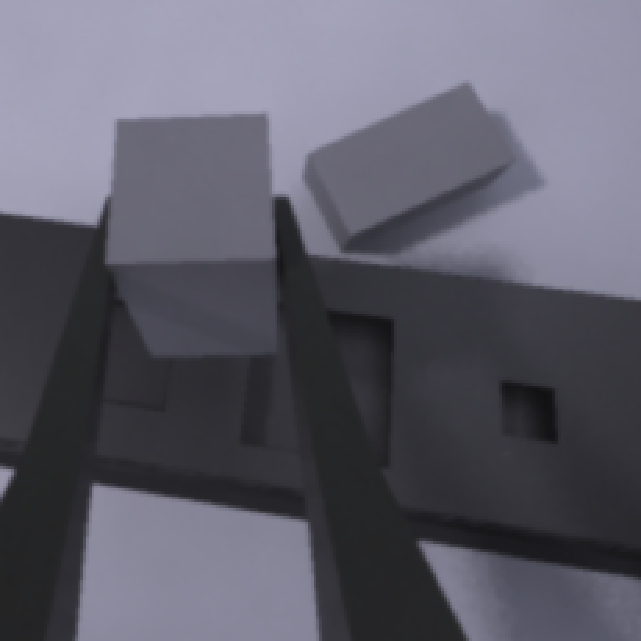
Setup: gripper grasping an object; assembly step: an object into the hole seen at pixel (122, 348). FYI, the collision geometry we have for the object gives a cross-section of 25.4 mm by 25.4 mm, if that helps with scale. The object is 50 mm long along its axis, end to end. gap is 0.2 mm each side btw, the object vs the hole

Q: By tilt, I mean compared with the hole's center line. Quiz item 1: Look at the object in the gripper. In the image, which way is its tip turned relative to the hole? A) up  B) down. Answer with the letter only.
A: B
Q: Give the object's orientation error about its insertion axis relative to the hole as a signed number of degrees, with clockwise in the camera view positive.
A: -9.1°
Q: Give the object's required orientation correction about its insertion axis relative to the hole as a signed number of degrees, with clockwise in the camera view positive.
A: 9.1°
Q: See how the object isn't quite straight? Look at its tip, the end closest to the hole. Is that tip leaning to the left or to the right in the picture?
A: Right
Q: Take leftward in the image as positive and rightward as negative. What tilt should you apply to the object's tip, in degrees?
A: 2.5°
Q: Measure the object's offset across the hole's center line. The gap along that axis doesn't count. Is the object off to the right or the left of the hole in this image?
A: The right
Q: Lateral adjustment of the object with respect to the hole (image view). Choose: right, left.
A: Left
